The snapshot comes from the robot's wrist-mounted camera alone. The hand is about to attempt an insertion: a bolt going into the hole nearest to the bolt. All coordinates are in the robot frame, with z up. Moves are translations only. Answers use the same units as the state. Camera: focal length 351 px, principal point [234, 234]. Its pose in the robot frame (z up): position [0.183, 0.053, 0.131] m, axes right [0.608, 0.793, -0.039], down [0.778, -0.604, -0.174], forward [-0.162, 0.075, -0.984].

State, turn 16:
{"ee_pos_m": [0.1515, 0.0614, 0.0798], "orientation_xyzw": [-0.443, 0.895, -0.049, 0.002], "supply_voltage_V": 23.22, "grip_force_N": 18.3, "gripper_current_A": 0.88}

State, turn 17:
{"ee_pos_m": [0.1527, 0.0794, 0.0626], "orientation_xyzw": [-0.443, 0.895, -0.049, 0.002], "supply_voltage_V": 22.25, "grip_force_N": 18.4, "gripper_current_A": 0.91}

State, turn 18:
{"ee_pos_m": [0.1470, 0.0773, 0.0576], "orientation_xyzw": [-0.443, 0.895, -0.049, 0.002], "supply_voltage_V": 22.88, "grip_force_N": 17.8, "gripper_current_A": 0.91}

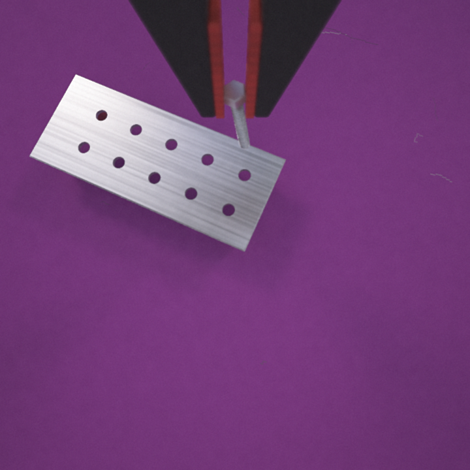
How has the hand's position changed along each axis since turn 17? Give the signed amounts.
[-0.0057, -0.0021, -0.0050]
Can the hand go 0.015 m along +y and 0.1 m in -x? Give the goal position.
[0.0470, 0.0923, 0.0576]
